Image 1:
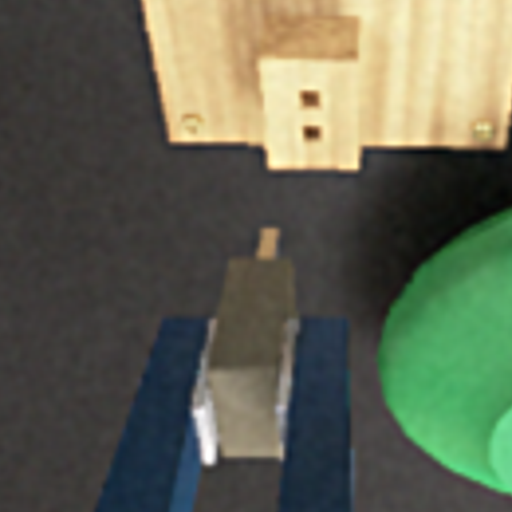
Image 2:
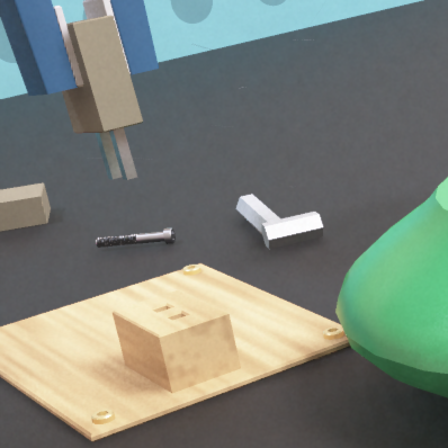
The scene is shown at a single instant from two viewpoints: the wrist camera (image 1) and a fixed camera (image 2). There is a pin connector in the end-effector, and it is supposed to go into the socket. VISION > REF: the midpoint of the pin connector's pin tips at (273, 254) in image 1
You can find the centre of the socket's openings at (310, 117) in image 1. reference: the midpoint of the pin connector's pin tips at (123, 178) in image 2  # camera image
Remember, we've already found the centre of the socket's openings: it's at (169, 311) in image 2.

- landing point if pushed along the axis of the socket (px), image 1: (289, 122)

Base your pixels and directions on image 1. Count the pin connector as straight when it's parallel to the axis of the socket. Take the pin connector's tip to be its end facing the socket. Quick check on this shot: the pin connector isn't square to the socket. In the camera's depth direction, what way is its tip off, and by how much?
Away from the camera, 8°

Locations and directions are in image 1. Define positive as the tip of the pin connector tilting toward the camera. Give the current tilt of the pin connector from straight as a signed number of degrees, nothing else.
-8

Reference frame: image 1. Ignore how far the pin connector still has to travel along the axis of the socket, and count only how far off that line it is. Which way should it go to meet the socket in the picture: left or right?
Right

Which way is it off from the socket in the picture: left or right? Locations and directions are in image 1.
Left

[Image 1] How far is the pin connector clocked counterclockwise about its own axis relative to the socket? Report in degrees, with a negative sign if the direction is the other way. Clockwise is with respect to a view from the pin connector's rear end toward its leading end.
1
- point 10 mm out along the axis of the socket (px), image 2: (159, 270)
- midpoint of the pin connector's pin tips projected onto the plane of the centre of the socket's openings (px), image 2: (156, 317)

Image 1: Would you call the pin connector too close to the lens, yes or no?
No

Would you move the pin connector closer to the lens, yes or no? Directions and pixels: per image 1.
Yes
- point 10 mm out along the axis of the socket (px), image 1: (307, 153)
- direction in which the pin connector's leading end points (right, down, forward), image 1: [0.00, -0.62, 0.78]
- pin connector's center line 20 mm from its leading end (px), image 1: (259, 342)

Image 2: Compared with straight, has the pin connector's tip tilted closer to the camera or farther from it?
Closer to the camera.

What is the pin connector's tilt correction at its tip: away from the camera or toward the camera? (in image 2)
The tip needs 8° away from the camera.
